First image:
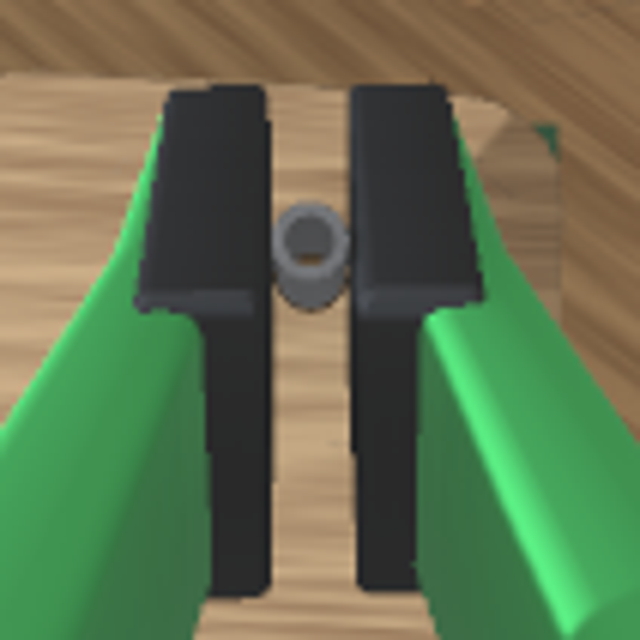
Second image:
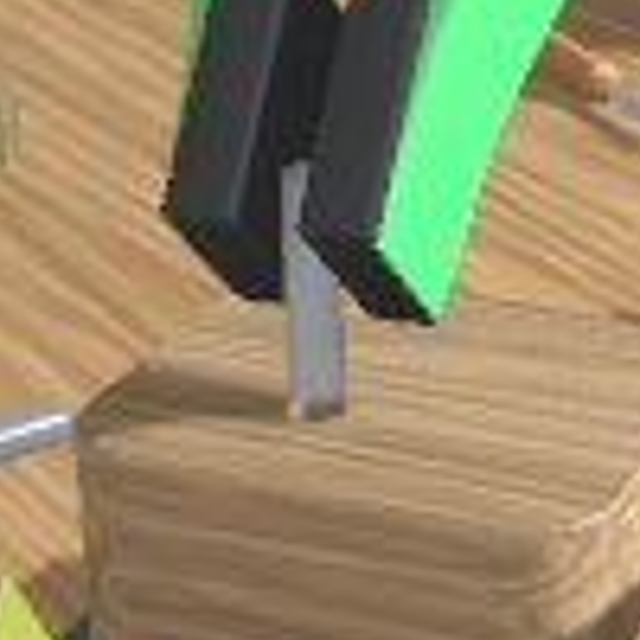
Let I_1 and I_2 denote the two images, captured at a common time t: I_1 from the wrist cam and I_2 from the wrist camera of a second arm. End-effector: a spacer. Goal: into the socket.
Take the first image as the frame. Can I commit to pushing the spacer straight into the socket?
Yes. It's lined up and straight, so slide it straight in.
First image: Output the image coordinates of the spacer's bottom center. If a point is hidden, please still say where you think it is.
(310, 274)
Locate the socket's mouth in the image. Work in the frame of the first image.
(311, 276)
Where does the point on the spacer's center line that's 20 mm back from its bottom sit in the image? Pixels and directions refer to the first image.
(309, 245)
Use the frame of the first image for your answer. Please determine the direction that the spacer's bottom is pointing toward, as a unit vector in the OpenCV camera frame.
[-0.03, 0.23, 0.97]
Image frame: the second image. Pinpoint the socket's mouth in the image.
(316, 407)
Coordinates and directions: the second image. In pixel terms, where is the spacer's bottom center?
(316, 389)
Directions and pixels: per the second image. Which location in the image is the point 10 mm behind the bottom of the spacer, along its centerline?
(314, 298)
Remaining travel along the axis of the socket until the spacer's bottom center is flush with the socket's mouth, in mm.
2.1 mm
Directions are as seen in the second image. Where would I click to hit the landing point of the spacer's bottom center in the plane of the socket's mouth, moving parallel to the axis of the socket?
(316, 407)
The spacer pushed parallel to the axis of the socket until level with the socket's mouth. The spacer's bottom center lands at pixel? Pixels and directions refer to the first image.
(311, 276)
